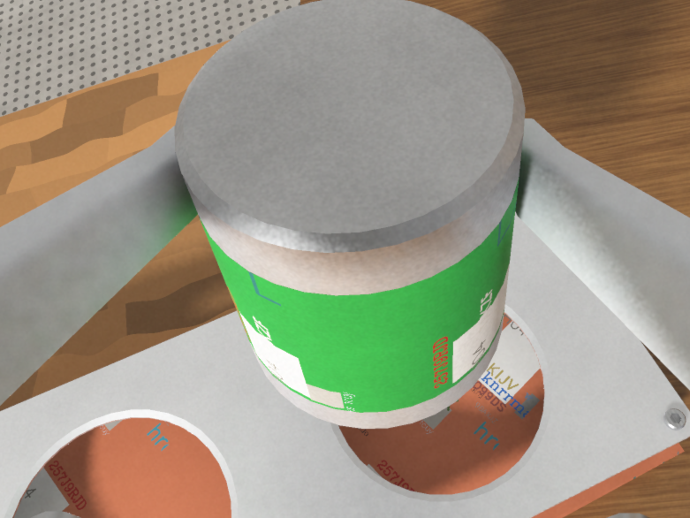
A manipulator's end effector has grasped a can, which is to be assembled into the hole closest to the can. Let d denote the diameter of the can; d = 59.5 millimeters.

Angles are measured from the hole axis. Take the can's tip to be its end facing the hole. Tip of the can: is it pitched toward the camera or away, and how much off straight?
Toward, 5°

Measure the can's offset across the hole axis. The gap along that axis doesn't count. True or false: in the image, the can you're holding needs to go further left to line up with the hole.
False

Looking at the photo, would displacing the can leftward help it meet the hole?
No

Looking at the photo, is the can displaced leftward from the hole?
Yes

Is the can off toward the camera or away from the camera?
toward the camera
